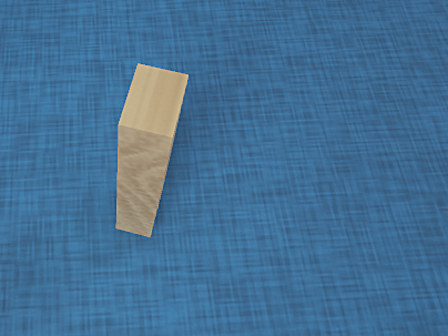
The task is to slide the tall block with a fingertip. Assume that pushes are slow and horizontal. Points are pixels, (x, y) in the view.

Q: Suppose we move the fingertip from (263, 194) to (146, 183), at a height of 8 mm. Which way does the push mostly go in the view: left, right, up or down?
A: left

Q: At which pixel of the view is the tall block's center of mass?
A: (145, 166)

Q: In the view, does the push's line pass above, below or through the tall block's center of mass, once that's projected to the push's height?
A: Above it

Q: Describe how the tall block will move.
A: It slides, and turns counterclockwise by about 35° (seen from above).
